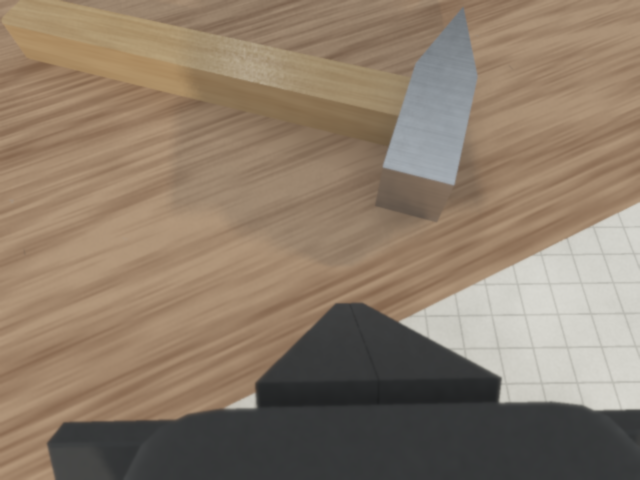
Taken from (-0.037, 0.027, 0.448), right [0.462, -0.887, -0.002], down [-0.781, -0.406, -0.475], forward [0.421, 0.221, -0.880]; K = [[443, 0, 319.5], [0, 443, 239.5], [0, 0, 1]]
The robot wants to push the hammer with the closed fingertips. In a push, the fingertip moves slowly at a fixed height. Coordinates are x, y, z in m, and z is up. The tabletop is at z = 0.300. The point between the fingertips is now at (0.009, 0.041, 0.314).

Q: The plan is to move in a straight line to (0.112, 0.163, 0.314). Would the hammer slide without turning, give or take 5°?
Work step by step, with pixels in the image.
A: The push goes from (349, 308) to (212, 12).
In the image, it goes mostly up.
The center of mass is at (403, 113).
The push's line passes left of the center of mass.
Pushing up, left of the center of mass, turns it clockwise.
Answer: No.
